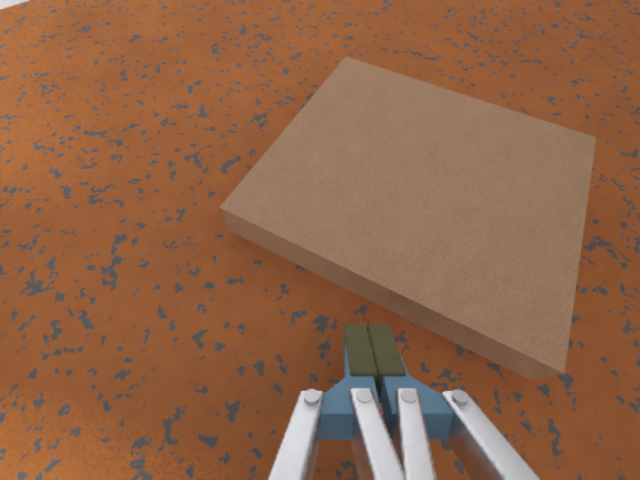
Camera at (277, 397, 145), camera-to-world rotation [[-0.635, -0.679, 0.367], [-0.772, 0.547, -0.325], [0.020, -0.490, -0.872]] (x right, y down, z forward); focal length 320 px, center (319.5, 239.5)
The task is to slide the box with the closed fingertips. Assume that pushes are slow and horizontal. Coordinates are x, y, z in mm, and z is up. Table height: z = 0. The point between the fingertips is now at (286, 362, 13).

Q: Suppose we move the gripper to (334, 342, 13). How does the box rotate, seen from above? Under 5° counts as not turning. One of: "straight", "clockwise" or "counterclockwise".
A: clockwise
